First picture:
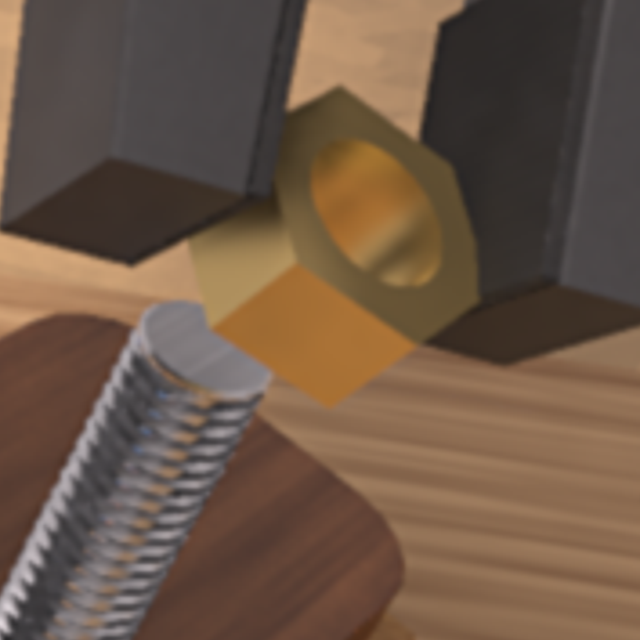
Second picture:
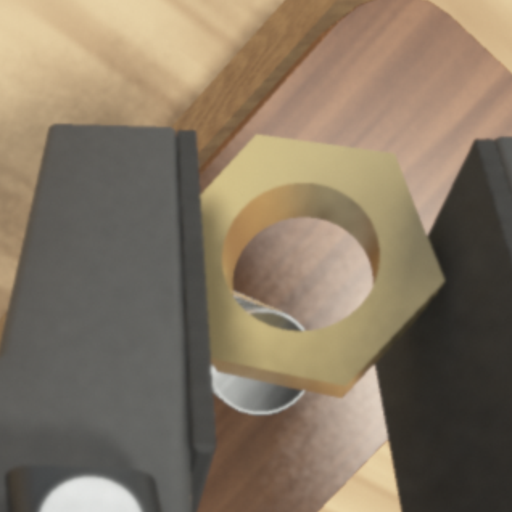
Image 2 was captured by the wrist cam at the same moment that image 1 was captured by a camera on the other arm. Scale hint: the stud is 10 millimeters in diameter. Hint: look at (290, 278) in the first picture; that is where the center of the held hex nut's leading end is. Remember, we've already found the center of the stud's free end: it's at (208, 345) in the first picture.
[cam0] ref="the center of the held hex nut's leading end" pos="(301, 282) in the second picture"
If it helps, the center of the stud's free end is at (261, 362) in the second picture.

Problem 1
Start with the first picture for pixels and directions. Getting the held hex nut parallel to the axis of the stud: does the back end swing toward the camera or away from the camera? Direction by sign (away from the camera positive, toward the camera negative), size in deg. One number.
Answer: 9
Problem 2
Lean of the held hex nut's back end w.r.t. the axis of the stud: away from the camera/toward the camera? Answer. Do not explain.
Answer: toward
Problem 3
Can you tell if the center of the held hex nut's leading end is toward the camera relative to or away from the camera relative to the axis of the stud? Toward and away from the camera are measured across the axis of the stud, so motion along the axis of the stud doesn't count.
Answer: toward
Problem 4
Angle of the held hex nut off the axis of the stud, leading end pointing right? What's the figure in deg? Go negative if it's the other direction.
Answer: -19
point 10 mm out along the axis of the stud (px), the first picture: (267, 231)
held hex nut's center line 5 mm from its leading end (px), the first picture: (341, 239)
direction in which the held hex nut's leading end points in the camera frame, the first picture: [-0.70, 0.51, 0.51]
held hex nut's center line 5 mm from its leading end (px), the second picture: (300, 267)
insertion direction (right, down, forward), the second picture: [0.03, -0.11, 0.99]
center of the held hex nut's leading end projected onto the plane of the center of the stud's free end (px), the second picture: (269, 274)
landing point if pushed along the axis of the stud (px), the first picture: (214, 421)
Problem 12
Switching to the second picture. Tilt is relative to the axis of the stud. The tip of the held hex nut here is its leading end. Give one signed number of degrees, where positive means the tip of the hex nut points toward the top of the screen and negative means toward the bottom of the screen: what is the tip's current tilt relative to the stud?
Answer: -16
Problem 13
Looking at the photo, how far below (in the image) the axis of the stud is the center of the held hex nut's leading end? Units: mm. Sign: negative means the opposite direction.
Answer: -7.9
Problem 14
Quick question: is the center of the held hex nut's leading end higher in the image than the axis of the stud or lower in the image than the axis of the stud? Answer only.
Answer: higher
